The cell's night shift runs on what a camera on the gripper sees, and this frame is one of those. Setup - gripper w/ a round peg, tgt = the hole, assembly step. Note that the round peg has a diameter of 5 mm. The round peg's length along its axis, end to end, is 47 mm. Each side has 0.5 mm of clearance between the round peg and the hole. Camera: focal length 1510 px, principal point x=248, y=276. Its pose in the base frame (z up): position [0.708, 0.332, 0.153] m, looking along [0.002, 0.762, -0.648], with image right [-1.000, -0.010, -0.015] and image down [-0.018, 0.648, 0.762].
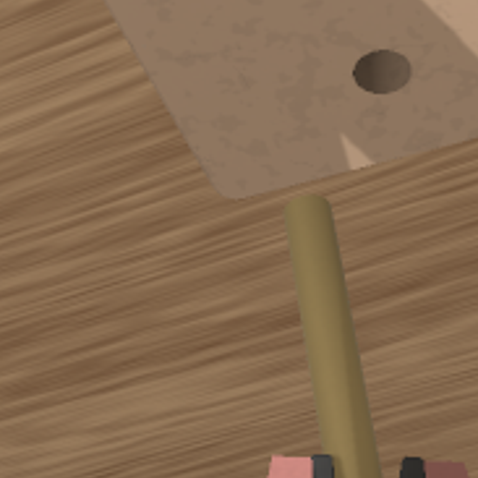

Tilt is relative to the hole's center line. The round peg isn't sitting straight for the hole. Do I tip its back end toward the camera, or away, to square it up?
Toward
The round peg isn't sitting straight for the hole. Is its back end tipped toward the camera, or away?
Away
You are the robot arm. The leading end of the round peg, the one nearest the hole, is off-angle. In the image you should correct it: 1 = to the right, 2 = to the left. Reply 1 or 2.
1
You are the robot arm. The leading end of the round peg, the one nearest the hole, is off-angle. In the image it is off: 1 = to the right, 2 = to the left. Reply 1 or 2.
2
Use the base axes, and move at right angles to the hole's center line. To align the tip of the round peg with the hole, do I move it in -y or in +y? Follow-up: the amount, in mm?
-y, 8.8 mm
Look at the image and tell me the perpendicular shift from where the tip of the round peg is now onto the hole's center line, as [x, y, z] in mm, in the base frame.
[-7.6, -8.8, 0.0]
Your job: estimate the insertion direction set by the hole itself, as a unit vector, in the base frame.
[0.00, 0.00, -1.00]
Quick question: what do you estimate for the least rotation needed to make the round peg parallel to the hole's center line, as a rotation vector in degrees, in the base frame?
[4, 7, 0]
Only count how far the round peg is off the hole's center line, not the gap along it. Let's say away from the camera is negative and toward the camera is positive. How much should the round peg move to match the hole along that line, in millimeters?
+8.1 mm
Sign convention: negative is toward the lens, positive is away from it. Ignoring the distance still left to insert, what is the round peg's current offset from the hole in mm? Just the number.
8.1
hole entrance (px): x=382, y=72
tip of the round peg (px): x=307, y=210
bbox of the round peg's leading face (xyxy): [283, 194, 331, 225]
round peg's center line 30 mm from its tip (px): x=352, y=462
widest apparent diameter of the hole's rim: 59 px
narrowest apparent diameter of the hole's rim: 44 px
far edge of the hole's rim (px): x=382, y=93
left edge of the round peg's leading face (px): x=283, y=213
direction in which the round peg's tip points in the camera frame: [-0.11, -0.80, 0.59]
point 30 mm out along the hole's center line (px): x=396, y=293
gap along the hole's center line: 11.7 mm
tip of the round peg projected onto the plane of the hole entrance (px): x=306, y=131
